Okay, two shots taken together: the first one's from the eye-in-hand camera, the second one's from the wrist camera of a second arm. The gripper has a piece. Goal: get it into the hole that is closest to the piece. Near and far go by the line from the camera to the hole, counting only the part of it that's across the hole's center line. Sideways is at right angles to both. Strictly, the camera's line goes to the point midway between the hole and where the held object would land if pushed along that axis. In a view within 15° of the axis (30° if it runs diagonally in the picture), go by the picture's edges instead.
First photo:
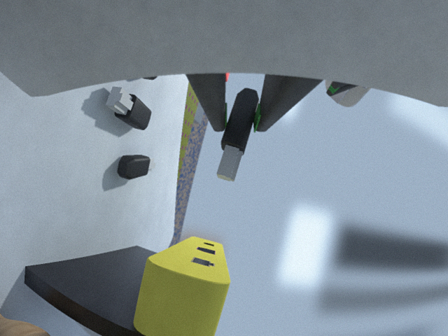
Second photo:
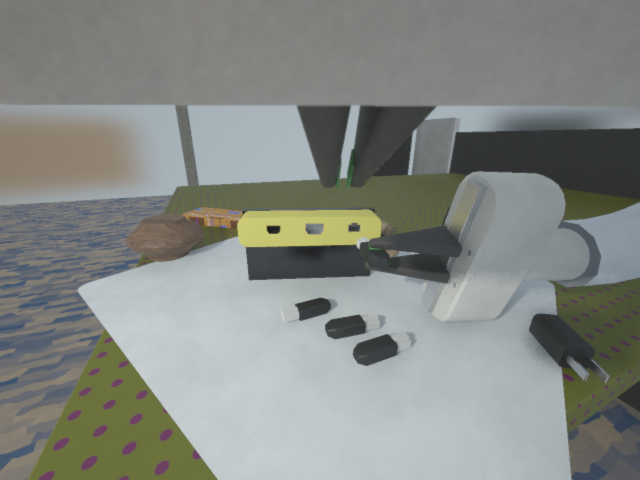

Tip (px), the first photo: [223, 177]
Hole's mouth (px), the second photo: [354, 228]

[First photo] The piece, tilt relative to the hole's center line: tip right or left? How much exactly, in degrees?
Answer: Left, 2 deg
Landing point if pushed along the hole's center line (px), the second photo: [354, 228]
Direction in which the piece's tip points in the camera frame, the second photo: [-0.17, -0.29, 0.94]

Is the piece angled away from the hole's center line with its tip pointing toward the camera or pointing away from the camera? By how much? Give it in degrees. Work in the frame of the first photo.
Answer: Away, 4 deg
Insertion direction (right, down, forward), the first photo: [-0.25, 0.93, -0.26]
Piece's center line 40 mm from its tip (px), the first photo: [245, 107]
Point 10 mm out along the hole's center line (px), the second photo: [356, 231]
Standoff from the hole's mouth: 41.8 mm
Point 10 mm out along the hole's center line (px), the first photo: [206, 241]
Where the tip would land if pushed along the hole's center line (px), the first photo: [201, 261]
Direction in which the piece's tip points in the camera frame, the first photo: [-0.29, 0.94, -0.19]
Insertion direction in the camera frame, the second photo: [-0.09, -0.34, 0.94]
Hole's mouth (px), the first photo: [201, 261]
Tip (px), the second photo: [362, 242]
